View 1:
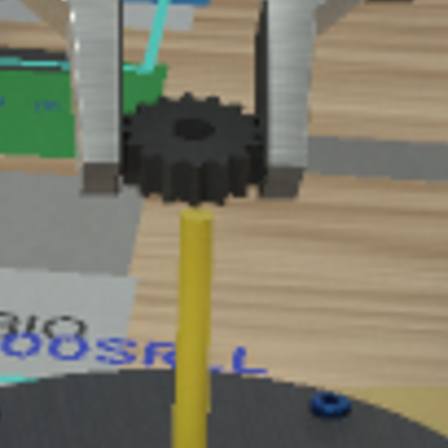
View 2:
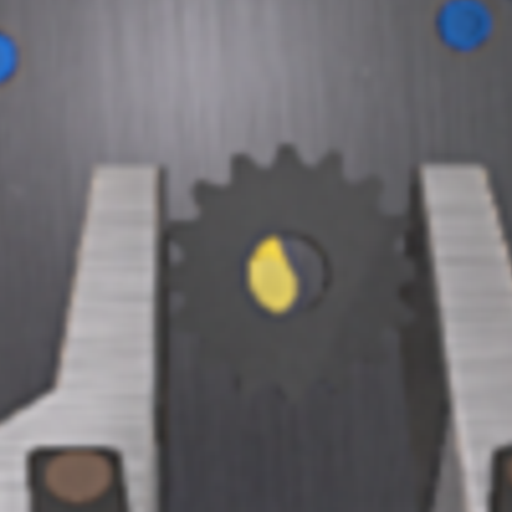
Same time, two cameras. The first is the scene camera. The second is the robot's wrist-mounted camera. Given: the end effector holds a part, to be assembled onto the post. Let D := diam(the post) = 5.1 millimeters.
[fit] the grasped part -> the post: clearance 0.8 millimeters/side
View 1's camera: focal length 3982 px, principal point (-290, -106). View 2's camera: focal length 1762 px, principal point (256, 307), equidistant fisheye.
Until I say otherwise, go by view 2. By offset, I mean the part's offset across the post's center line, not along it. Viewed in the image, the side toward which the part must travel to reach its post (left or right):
Left
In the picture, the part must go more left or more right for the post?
More left
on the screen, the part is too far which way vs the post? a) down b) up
b
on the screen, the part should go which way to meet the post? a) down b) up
a
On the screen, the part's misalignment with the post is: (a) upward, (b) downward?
(a) upward
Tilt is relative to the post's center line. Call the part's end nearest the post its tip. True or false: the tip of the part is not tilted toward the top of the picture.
True
